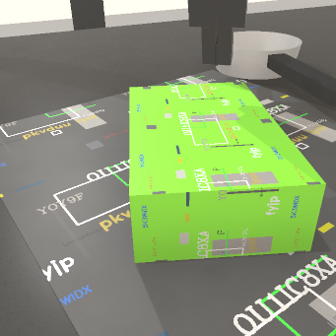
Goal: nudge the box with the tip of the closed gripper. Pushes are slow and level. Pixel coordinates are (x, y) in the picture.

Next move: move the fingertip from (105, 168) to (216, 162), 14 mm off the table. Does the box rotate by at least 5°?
No
